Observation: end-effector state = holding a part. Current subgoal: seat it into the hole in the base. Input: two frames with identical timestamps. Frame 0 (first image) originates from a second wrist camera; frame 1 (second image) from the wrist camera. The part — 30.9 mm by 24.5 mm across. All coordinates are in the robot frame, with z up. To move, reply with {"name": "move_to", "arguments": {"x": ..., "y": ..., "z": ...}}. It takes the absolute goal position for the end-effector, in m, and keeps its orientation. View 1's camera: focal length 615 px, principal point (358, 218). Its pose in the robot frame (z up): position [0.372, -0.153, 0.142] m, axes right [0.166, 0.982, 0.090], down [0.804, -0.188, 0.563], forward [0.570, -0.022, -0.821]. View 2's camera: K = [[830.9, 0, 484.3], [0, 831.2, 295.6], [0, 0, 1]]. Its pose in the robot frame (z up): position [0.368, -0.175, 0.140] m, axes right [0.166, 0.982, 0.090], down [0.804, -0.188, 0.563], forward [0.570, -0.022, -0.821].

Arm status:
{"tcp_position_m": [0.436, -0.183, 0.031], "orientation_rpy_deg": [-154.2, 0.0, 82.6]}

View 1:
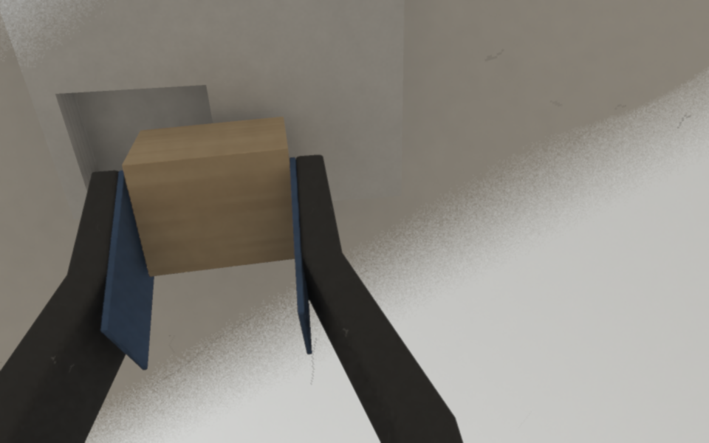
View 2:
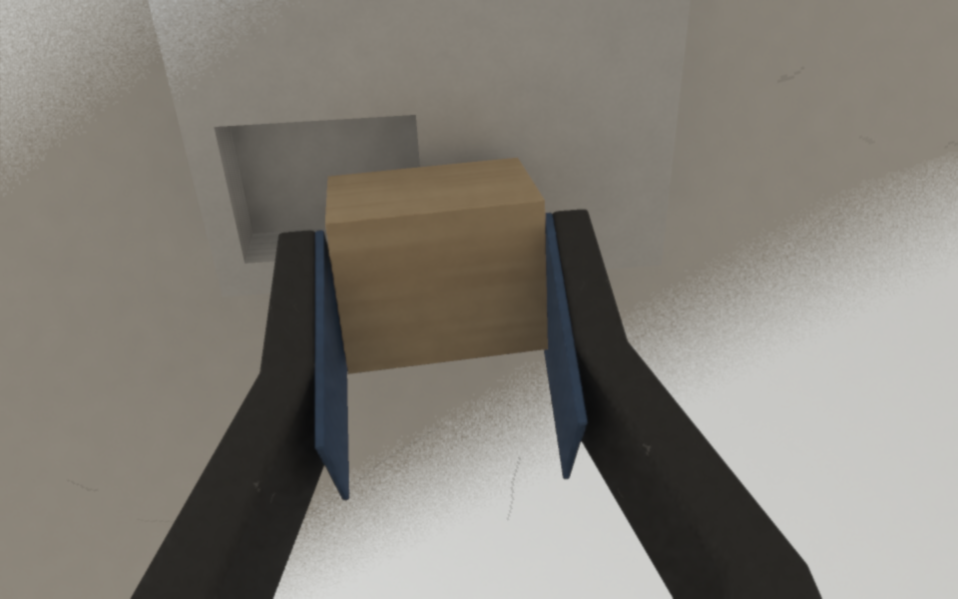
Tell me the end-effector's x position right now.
0.436 m
